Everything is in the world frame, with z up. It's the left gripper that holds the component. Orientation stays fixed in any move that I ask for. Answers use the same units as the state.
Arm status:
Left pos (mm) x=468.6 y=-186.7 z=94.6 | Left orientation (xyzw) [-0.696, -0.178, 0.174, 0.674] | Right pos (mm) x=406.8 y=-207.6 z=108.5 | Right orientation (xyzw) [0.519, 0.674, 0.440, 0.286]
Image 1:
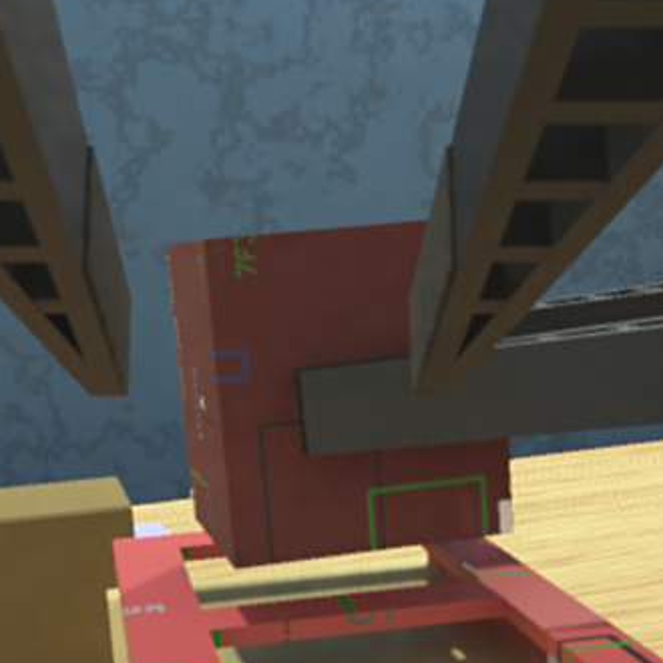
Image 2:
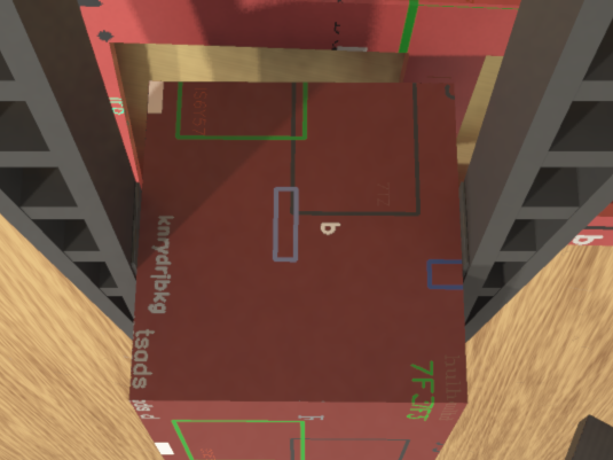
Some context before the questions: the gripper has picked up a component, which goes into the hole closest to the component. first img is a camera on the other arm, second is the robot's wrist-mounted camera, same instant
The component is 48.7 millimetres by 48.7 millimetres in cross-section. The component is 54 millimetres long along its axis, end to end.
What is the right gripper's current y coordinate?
-207.6

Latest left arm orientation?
[-0.696, -0.178, 0.174, 0.674]

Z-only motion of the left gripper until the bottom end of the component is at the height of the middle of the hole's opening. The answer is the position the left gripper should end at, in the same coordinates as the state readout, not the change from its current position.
x=468.6 y=-186.7 z=86.1

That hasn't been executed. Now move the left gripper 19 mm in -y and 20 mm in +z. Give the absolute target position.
x=468.6 y=-205.7 z=114.6
